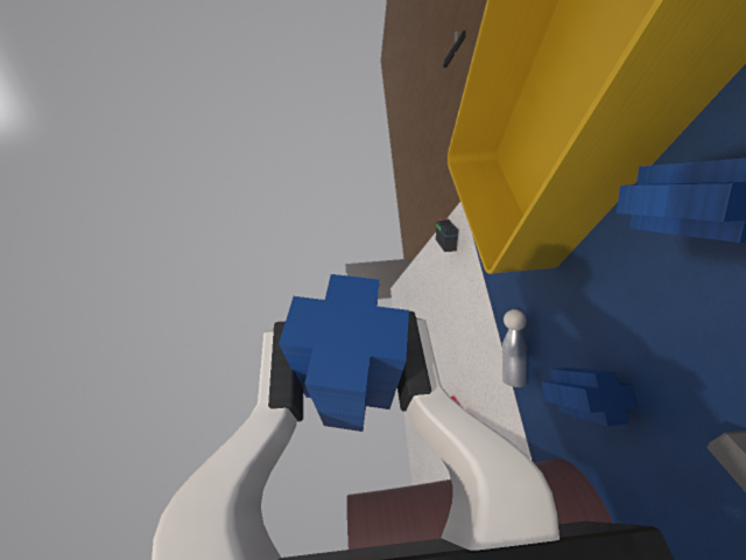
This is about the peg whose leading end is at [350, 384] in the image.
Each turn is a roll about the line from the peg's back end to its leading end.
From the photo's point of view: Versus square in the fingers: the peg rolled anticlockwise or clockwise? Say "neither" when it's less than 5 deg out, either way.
Clockwise
